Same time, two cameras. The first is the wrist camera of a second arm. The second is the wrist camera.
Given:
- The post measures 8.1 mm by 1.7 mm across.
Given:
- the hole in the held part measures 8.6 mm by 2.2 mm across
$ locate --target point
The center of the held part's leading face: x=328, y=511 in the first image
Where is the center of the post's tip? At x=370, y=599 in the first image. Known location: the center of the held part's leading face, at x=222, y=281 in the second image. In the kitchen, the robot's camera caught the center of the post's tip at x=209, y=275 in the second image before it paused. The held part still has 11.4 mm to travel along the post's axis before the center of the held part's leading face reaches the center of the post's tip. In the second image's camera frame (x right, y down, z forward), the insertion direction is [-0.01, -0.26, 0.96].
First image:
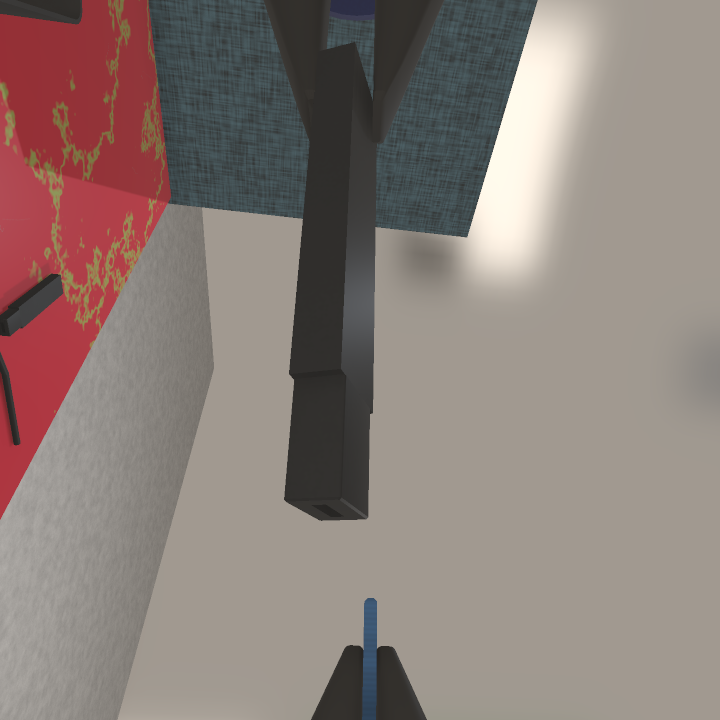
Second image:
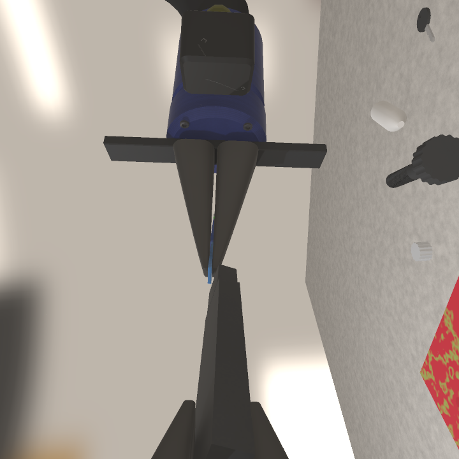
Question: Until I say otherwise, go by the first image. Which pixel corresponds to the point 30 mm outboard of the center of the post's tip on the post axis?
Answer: x=373, y=399
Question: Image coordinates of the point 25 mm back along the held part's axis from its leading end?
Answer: x=336, y=356
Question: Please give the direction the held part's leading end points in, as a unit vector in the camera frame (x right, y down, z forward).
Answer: [-0.02, 0.89, -0.45]
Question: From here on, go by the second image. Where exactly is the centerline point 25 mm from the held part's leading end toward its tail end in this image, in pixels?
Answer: x=222, y=309
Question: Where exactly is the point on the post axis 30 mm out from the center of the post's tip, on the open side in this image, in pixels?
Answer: x=205, y=306
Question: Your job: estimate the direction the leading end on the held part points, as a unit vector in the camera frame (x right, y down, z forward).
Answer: [-0.01, -0.26, 0.96]
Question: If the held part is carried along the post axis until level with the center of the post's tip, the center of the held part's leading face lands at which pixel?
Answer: x=223, y=271
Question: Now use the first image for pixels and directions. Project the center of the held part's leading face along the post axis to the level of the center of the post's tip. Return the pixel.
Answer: x=324, y=597
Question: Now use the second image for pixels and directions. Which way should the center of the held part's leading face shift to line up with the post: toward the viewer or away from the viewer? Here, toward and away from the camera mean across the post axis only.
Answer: away
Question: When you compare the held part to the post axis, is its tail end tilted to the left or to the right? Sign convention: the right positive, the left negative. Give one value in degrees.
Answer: 0.0
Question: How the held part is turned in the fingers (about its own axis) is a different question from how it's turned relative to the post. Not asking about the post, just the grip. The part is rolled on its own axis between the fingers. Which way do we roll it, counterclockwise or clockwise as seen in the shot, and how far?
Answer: Counterclockwise, 15.5°
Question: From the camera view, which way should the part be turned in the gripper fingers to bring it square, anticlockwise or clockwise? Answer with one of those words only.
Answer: anticlockwise
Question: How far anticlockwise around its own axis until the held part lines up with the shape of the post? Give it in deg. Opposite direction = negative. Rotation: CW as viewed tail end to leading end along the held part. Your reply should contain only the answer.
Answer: 15.5
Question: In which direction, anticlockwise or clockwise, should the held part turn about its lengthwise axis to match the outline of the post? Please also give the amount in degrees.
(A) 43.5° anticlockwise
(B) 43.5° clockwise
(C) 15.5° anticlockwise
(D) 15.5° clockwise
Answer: C
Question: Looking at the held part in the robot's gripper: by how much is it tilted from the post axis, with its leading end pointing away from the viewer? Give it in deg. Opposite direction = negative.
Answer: 0.0
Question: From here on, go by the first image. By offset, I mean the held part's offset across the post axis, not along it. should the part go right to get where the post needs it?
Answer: yes
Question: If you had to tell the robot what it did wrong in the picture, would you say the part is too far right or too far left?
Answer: I'd say it's too far left.
